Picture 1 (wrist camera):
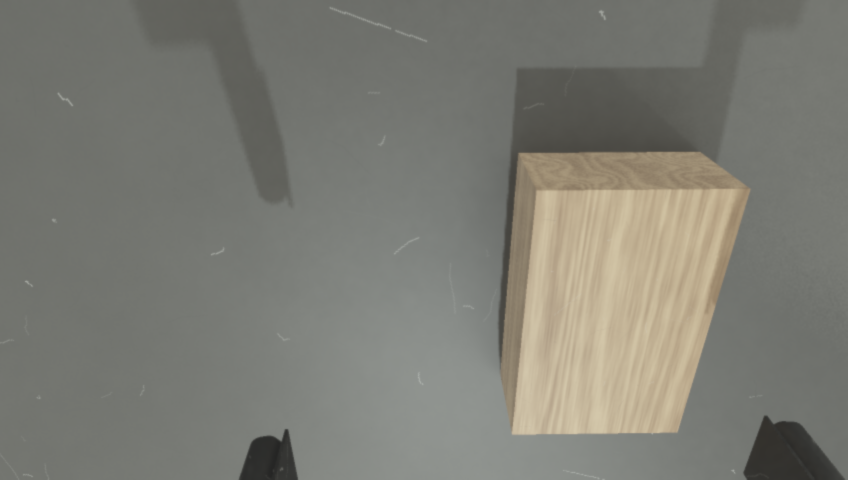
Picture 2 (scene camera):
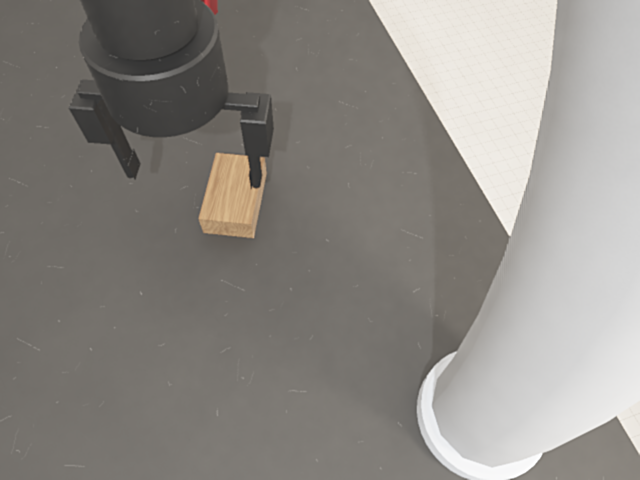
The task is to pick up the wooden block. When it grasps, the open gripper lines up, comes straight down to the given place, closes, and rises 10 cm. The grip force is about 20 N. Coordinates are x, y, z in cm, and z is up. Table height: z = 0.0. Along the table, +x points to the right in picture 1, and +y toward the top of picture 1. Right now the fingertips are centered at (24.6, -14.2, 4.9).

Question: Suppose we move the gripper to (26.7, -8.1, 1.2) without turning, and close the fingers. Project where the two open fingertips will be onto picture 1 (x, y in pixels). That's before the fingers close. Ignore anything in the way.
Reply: (398, 109) and (839, 96)

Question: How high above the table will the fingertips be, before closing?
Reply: 1.2 cm

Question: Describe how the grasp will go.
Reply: The fingers miss it, and close on air.

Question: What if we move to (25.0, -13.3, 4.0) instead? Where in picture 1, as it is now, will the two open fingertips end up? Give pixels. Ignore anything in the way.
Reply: (316, 389) and (759, 377)

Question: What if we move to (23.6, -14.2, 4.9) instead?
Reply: (249, 455) and (705, 442)

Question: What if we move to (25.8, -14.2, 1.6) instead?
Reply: (365, 352) and (729, 342)
